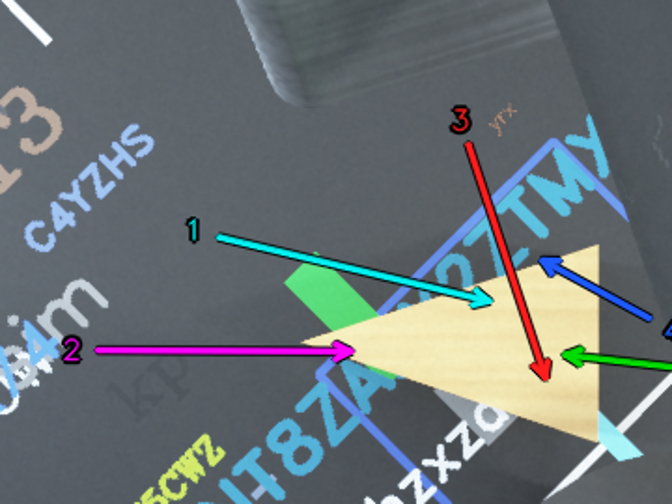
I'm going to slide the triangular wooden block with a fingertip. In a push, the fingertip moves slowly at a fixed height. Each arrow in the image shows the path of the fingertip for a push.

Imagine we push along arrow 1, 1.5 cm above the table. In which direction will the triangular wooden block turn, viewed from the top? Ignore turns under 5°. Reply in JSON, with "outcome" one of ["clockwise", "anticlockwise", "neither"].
{"outcome": "neither"}
